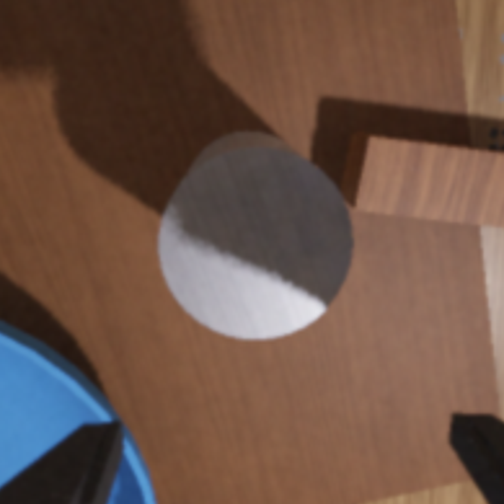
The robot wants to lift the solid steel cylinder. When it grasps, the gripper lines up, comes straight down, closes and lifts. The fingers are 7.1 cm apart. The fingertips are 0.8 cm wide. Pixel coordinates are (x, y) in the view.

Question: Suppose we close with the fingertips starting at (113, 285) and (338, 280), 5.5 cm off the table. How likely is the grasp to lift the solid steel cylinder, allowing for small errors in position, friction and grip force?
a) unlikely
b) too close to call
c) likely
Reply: a
